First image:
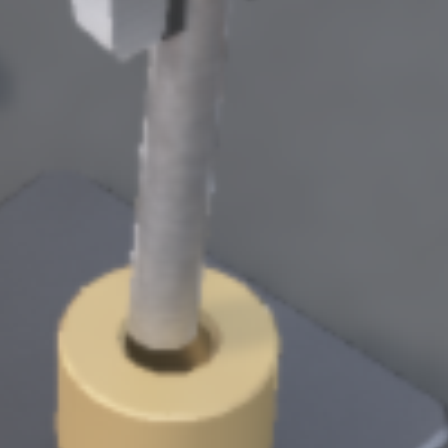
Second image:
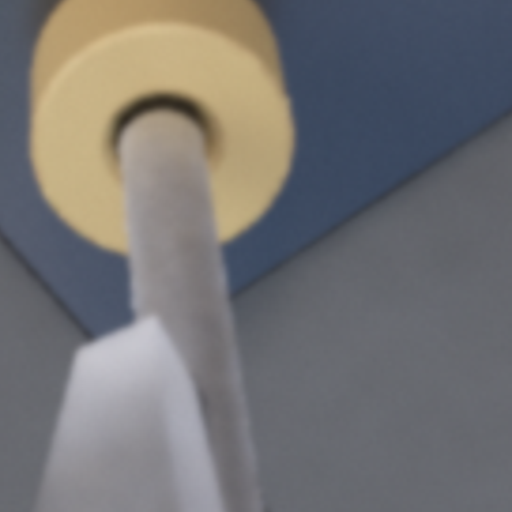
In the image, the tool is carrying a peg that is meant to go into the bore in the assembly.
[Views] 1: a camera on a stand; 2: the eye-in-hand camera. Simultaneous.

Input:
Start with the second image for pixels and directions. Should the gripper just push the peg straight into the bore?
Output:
No. Swing the peg's back end 3 degrees nearer to the camera, pivoting on its tip. Move the peg 0.0008 m further from the camera. Then push it straight in.
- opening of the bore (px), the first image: (169, 337)
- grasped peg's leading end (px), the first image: (162, 330)
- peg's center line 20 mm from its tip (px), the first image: (177, 160)
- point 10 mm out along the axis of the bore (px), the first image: (172, 256)
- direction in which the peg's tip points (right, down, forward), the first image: [-0.05, 0.79, 0.61]
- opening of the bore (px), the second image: (163, 145)
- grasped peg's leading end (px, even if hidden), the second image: (161, 144)
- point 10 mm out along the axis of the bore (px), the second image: (169, 209)
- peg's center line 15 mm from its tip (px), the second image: (174, 251)
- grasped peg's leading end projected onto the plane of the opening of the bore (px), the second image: (160, 136)
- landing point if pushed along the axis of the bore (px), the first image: (161, 340)

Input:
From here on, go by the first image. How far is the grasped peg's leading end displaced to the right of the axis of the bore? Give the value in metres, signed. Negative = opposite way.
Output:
-0.0007

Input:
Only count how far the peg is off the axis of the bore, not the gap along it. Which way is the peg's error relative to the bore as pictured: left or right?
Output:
Left
